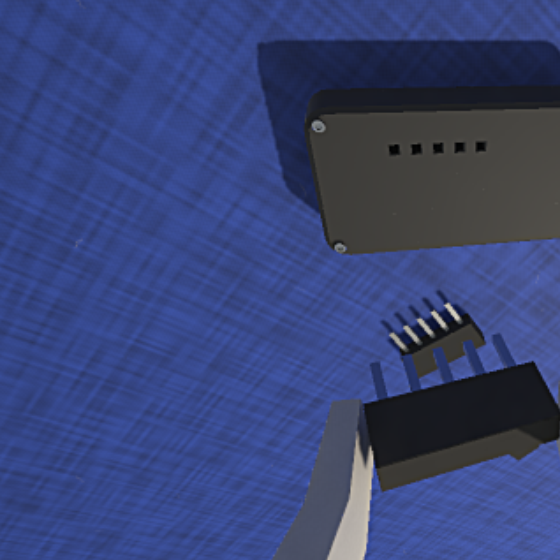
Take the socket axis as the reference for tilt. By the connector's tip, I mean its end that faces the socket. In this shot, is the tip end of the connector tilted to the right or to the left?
It's tilted to the left.

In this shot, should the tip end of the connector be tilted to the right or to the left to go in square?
It should be tilted to the right.

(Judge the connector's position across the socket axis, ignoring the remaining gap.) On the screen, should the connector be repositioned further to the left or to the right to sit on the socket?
It should be repositioned further to the right.

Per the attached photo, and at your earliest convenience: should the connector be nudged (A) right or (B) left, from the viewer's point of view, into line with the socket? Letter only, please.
A

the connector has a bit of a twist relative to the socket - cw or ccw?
ccw

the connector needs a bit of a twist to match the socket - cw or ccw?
cw

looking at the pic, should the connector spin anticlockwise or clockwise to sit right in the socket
clockwise

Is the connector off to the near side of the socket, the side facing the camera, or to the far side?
far

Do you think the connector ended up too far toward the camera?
No

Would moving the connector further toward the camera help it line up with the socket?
Yes
